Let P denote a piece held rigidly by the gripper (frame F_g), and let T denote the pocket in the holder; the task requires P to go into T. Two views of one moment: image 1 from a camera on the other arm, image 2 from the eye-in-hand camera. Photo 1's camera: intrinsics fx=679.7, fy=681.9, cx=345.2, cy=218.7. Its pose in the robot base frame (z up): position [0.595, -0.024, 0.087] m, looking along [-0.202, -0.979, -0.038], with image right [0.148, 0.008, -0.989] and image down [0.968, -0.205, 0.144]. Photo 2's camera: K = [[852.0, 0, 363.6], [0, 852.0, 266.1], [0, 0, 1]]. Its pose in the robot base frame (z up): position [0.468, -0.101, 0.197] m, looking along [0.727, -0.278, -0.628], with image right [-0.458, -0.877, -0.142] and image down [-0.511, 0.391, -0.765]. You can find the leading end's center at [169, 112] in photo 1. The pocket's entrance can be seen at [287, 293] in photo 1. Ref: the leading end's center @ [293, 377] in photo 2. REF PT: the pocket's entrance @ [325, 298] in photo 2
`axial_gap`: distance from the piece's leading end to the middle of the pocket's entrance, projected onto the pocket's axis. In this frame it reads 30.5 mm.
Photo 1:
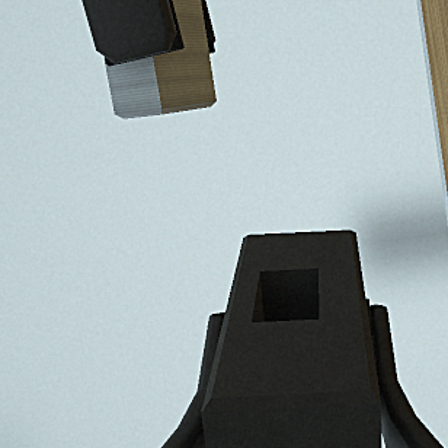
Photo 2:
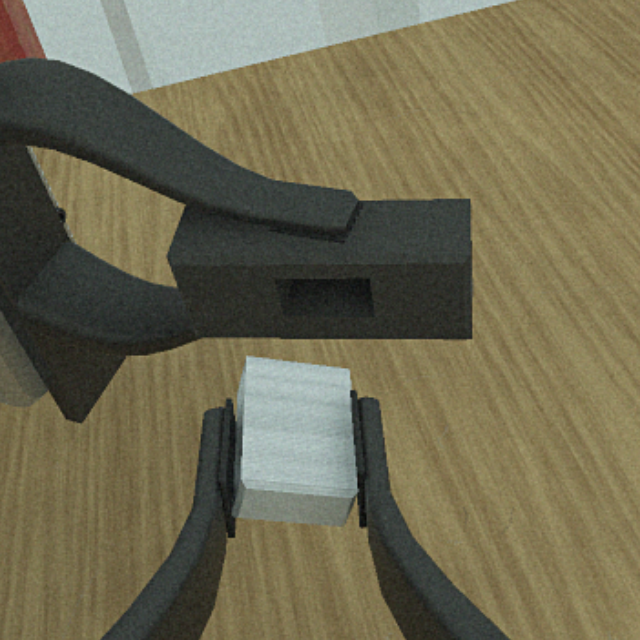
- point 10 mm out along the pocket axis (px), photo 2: [318, 339]
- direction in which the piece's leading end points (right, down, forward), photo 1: [0.12, 0.97, 0.20]

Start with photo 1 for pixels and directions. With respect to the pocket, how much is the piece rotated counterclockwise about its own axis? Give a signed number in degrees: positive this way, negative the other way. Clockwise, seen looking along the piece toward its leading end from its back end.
-21

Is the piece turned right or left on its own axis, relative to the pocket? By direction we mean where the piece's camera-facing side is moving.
left

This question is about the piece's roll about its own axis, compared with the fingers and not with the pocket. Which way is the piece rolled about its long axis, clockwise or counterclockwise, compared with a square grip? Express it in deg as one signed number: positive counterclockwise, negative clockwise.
-16
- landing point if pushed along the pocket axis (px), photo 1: [193, 294]
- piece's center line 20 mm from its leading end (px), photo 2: [294, 490]

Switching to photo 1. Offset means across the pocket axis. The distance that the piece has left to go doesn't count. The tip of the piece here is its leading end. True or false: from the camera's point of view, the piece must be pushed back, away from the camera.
False

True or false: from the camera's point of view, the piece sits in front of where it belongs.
False
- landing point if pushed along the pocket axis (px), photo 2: [320, 236]
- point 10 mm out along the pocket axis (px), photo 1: [283, 237]

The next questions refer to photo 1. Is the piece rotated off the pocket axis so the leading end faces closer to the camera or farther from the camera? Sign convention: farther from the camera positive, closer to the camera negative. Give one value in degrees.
-11

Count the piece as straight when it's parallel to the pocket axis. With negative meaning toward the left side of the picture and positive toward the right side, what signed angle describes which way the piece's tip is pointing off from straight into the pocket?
+3°

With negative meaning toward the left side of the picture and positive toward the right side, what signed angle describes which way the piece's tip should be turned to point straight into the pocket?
-3°
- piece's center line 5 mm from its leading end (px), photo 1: [163, 78]
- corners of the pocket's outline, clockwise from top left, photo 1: [259, 271], [318, 268], [319, 319], [251, 322]

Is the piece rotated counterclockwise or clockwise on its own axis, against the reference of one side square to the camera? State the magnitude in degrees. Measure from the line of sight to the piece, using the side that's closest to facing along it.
clockwise, 34°
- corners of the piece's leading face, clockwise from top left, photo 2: [251, 356], [342, 368], [332, 396], [243, 385]

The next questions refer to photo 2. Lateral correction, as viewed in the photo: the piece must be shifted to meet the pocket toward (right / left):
Right
